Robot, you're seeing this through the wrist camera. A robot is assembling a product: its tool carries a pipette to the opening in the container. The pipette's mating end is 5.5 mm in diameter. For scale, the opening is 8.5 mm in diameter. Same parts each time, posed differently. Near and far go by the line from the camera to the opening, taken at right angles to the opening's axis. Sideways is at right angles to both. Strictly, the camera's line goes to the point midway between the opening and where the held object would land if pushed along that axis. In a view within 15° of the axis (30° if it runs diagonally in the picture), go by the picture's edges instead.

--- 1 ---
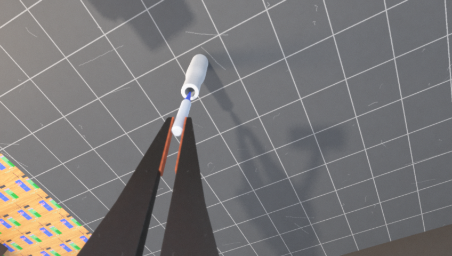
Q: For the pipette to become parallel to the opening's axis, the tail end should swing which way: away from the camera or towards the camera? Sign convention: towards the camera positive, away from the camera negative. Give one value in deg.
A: 0
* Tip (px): [190, 92]
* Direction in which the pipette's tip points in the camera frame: [0.00, -0.49, 0.87]

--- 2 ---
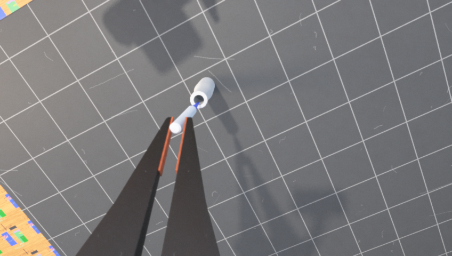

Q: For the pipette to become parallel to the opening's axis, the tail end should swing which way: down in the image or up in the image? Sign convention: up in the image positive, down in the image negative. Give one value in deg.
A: +2
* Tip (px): [198, 102]
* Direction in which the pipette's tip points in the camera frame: [0.11, -0.33, 0.94]

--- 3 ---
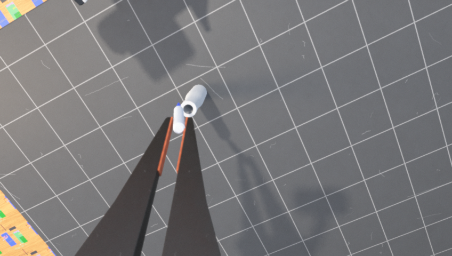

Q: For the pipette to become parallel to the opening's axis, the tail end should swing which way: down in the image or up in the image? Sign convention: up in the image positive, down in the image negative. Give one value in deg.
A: +2
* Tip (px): [178, 103]
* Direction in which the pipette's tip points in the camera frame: [-0.18, -0.32, 0.93]
